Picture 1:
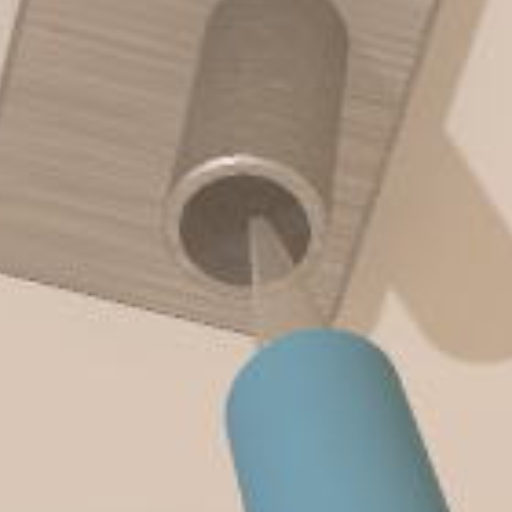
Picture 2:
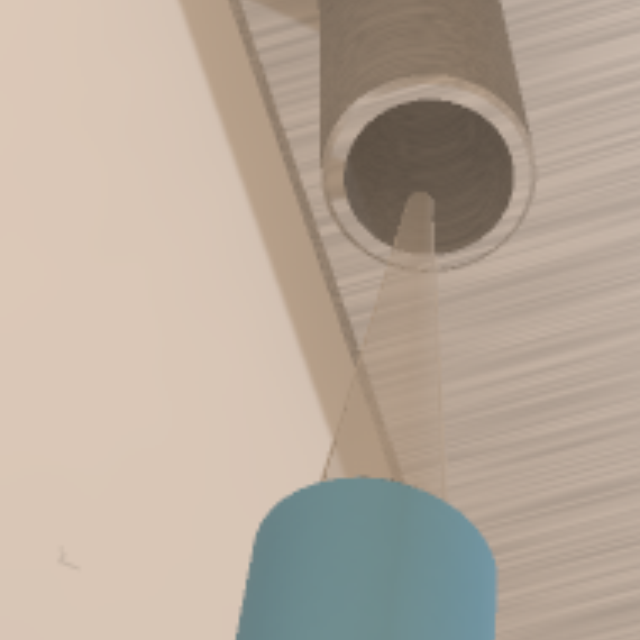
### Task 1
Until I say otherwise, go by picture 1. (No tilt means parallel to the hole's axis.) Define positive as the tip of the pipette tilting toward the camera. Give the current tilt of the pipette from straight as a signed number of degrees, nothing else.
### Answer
-8

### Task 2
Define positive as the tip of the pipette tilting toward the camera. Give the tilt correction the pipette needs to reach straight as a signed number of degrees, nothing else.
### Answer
8

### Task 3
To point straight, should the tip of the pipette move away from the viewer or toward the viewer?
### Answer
toward

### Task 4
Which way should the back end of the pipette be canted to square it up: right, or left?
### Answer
It should be canted left.

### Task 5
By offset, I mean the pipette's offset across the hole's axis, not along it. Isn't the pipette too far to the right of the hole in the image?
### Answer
Yes

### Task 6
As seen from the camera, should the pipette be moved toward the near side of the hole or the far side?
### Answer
far

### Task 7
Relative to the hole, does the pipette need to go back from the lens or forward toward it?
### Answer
Back from the lens, 1.0 mm.
